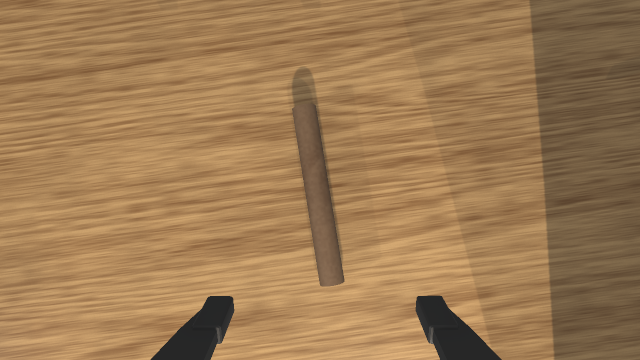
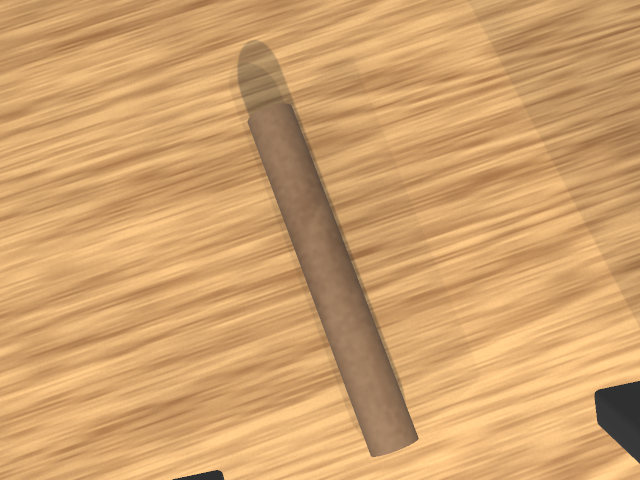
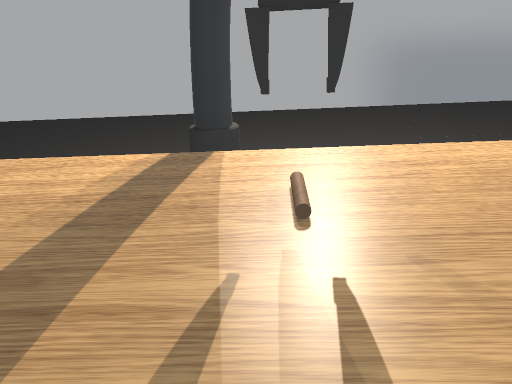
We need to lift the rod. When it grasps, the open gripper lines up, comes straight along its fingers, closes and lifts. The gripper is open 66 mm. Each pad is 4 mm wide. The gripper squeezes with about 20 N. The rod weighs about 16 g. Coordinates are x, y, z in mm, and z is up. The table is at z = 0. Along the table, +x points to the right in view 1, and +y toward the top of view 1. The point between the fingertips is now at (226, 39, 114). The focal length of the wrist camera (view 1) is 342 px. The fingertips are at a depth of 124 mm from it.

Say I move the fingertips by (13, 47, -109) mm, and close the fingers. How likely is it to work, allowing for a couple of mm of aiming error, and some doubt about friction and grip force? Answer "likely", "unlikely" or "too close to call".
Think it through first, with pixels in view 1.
Open fingertips: (294, 189) and (390, 188)
Their height above the table: 5 mm
Way in: clear.
The fingers overlap it by 13 mm from their tips.
Width at the pads: 16 mm
Once gripped, the pads press on it head-on.
Weight: about 16 g
Center of mass: (317, 193)
The pads can hold that.
Answer: likely

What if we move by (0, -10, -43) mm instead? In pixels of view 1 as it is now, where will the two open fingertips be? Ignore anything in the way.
(256, 300) and (392, 299)

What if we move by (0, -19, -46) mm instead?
(257, 315) and (391, 315)

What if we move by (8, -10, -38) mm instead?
(272, 302) and (412, 301)

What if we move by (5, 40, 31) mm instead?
(225, 191) and (461, 190)

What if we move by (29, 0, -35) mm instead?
(316, 282) and (459, 282)

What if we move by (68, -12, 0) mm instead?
(421, 339) and (606, 339)

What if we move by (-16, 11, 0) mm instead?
(192, 273) and (372, 272)
